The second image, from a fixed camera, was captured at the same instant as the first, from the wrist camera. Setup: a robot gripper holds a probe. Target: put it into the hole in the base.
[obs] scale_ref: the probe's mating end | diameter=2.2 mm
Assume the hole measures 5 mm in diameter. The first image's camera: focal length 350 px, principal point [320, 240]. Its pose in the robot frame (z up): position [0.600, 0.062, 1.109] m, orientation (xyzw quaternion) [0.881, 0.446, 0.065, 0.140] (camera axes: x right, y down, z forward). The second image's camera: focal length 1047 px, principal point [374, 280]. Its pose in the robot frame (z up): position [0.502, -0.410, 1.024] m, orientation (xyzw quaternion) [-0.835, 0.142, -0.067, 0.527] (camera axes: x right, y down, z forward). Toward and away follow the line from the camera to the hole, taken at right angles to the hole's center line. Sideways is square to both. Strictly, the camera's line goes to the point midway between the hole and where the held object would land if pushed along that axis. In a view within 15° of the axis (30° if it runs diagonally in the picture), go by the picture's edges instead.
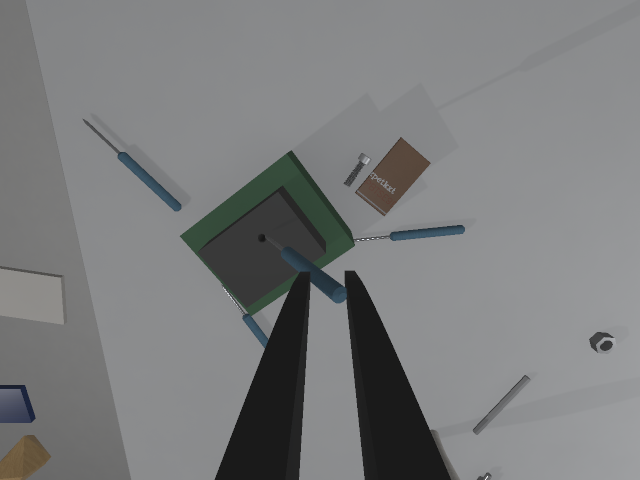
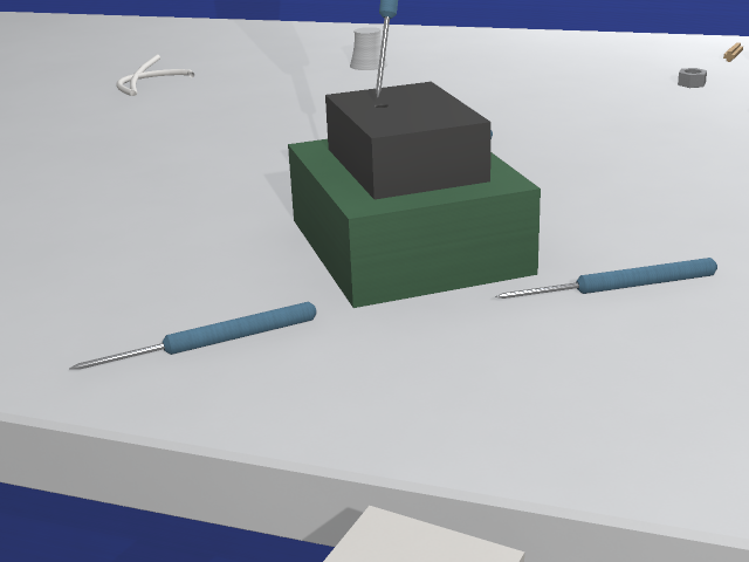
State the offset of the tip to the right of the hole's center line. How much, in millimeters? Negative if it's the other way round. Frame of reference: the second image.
-1.5

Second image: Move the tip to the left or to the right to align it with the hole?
Right

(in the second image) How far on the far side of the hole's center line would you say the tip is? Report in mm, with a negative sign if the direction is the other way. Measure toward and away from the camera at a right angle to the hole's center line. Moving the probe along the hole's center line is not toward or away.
3.3

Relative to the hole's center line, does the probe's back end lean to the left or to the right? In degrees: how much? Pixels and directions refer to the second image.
Right, 9°

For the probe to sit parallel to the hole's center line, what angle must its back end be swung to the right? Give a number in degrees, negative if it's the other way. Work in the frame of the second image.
-9

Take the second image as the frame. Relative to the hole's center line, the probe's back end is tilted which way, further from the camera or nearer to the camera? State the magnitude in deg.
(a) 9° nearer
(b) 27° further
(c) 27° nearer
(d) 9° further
b

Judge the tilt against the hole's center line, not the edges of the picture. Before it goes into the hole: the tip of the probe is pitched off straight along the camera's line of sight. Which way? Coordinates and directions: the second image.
Toward the lens

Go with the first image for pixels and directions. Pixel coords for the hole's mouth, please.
[261, 238]

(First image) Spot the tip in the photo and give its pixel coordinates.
[265, 235]

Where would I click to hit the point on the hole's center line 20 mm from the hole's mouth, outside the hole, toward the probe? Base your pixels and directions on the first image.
[255, 248]

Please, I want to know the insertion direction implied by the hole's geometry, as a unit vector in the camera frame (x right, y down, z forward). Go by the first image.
[0.01, -0.30, 0.95]

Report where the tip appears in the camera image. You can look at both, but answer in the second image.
[377, 97]

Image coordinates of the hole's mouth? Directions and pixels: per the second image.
[381, 105]

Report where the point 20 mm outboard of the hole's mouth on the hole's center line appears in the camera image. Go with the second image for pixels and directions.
[379, 58]

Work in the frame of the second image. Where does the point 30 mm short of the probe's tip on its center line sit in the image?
[386, 26]

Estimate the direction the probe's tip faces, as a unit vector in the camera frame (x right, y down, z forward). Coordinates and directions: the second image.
[-0.12, 0.99, -0.02]

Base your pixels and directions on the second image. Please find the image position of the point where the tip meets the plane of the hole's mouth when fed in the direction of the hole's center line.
[377, 103]

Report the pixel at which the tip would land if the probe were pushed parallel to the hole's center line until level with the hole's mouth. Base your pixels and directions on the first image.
[265, 234]

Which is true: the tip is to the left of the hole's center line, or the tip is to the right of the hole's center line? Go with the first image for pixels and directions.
Right

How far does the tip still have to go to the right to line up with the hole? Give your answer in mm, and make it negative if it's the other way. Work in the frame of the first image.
-1.0
